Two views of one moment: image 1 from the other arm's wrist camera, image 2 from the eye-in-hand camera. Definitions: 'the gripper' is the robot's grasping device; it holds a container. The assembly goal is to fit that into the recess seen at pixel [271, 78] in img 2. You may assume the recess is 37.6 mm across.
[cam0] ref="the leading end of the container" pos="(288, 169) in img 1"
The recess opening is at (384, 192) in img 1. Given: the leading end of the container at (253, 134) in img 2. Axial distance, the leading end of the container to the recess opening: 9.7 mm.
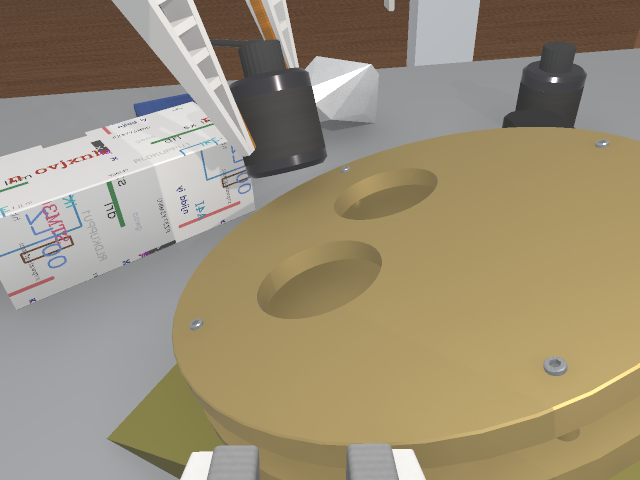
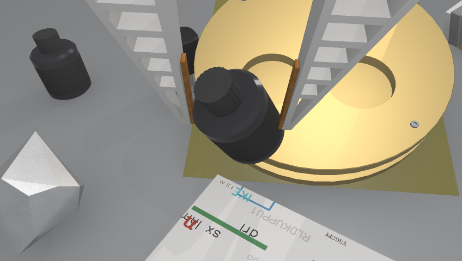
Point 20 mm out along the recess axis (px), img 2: (271, 55)
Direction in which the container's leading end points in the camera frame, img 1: [0.22, 0.96, 0.18]

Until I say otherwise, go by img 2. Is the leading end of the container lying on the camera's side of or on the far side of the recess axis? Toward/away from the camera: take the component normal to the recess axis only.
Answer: Camera's side
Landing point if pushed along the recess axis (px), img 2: (254, 143)
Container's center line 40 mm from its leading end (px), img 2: (221, 95)

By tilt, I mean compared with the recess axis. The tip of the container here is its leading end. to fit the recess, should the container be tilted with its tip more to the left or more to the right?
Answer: left

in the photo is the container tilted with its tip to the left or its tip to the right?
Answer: right
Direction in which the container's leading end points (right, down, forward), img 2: [0.38, 0.41, 0.83]
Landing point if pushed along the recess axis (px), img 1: (296, 191)
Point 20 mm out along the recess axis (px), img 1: (369, 140)
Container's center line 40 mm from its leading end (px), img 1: (264, 68)

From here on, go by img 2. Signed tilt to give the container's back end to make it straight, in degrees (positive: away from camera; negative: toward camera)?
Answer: +2.2°

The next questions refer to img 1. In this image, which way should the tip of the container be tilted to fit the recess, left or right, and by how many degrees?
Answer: Right, 6.2 degrees

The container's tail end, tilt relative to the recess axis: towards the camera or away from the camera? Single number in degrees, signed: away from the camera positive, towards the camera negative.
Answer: 15.6
